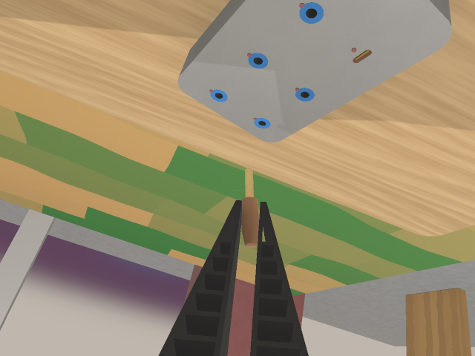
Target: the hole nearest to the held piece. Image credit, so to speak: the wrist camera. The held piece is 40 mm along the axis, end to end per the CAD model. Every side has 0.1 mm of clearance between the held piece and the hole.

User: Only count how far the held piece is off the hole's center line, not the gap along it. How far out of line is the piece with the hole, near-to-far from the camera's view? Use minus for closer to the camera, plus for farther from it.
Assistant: -6.7 mm
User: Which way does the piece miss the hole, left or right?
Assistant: left
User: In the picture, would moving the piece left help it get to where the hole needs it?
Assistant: No
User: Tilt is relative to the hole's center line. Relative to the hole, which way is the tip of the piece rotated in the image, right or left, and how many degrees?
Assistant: Left, 12 degrees
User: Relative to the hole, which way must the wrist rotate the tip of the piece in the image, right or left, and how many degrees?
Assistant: Right, 12 degrees
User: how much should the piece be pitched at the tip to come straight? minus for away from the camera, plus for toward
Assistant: +6°
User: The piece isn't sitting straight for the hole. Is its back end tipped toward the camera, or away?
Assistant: Toward
